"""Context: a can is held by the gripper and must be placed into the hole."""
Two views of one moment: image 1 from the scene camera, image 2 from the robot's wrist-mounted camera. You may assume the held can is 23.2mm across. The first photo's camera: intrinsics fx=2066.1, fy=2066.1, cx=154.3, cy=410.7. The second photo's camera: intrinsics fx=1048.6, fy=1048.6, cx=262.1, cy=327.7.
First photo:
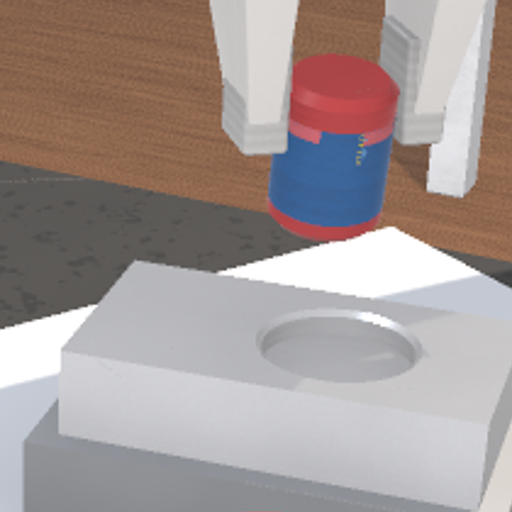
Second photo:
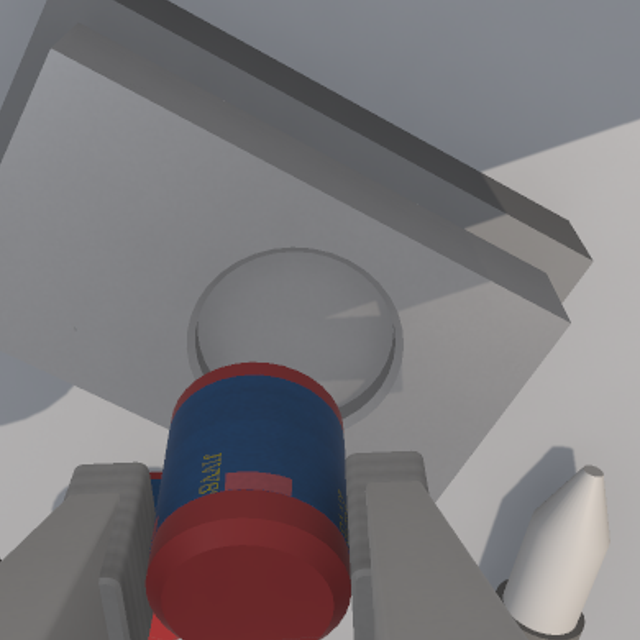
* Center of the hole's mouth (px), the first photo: (338, 344)
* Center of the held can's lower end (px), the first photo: (322, 217)
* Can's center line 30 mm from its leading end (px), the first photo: (340, 84)
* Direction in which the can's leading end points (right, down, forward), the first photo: [-0.07, 0.81, 0.59]
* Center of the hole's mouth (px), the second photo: (294, 347)
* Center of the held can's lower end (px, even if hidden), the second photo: (257, 421)
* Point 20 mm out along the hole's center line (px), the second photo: (292, 412)
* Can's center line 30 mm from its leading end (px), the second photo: (248, 593)
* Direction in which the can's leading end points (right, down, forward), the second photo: [0.03, -0.57, 0.82]
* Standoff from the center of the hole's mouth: 27.5 mm
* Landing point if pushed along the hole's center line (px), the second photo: (265, 330)
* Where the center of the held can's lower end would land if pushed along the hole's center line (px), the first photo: (313, 339)
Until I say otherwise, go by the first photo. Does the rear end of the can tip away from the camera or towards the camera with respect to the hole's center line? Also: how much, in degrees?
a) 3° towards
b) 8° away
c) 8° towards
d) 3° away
c
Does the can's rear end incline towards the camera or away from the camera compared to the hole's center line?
Towards
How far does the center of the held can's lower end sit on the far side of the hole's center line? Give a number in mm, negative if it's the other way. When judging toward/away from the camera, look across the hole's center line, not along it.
1.6
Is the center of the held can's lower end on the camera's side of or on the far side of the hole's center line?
Far side
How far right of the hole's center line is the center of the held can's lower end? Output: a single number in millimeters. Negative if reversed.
-5.3
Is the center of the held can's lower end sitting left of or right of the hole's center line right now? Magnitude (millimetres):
Left, 5.3 mm
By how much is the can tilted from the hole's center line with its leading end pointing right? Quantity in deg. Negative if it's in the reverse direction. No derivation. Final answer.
-3
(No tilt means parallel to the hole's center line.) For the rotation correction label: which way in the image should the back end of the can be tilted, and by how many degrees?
Left, 3°
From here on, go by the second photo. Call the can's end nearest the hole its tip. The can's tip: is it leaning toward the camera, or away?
toward
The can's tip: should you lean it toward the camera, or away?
away
